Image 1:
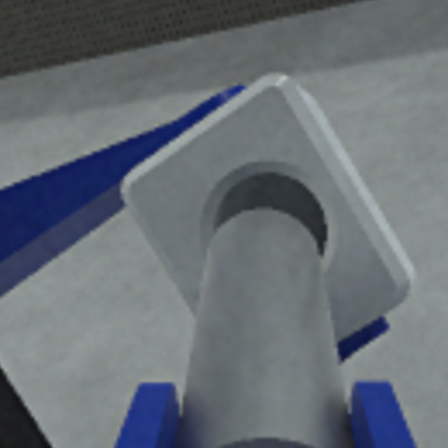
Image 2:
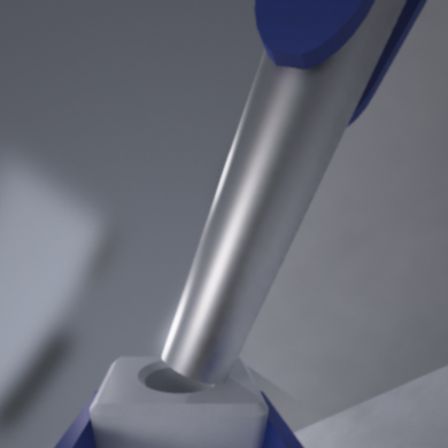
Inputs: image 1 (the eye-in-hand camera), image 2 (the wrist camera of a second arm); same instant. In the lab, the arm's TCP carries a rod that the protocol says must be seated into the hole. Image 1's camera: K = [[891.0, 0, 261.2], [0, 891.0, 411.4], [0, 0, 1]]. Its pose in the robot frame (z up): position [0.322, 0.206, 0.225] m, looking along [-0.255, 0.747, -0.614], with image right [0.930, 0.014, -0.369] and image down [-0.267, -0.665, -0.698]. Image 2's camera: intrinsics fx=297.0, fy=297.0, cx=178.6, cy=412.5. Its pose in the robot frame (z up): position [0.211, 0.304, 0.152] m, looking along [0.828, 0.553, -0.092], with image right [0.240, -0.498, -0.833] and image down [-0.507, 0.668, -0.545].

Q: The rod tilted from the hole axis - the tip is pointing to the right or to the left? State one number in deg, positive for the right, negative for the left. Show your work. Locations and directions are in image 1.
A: Tip at (263, 265)
50 mm back along its center line: (264, 396)
If it were straight, that would be at (180, 288)
The difference has a component of 77.1 px to the right
At about 7.9 px/mm, that's 77.1 / 7.9 = 9.8 mm
Its back end leans asin(9.8 / 50) = 11° that way, so its tip points to the left
Final answer: -11
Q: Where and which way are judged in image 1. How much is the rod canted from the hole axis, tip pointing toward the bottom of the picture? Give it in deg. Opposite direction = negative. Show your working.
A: Tip at (263, 265)
50 mm back along its center line: (264, 396)
If it were straight, that would be at (180, 288)
The difference has a component of 109.0 px toward the bottom of the picture
At about 8.08 px/mm, that's 109.0 / 8.08 = 13.5 mm
Its back end leans asin(13.5 / 50) = 16° that way, so its tip points toward the top of the picture
Final answer: -16
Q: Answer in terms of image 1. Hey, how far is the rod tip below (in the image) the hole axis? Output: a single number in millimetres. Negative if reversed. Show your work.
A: Tip at (263, 265), hole at (267, 233)
Gap along the axis ≈ 3.7 mm
Pushed straight in, it lands at (267, 264)
Its miss has a component of 30.8 px toward the bottom of the picture
Scale that way ≈ 5.71 px/mm
Offset = 30.8 / 5.71 = 5.4 mm
Final answer: 5.4
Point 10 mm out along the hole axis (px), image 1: (255, 234)
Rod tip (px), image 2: (195, 366)
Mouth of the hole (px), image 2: (179, 374)
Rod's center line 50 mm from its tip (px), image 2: (281, 151)
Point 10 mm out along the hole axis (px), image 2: (179, 341)
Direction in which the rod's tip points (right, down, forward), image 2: [-0.33, 0.81, 0.47]
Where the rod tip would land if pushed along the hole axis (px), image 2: (194, 378)
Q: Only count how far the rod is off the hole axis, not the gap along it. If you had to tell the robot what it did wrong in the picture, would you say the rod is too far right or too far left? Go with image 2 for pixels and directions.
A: I'd say it's too far right.
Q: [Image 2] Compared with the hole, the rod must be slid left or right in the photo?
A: Left
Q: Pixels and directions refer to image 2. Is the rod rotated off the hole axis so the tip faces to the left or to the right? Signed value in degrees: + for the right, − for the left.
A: -19
